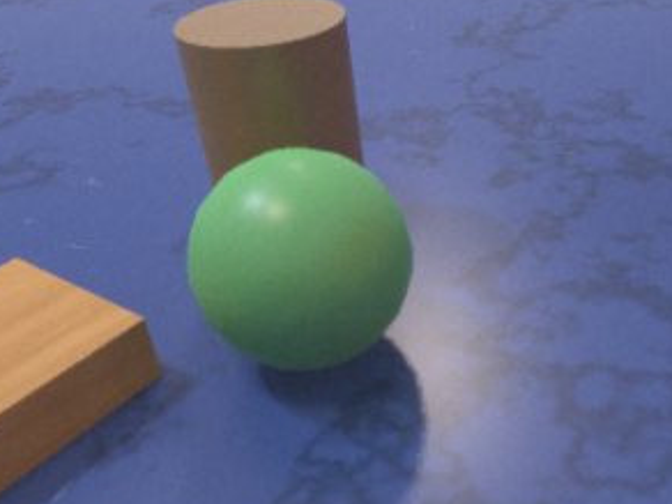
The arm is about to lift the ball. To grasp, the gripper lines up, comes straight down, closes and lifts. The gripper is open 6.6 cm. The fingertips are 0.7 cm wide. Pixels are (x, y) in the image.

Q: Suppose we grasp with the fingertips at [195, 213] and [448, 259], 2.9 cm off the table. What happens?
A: It's held firmly, and lifts cleanly.
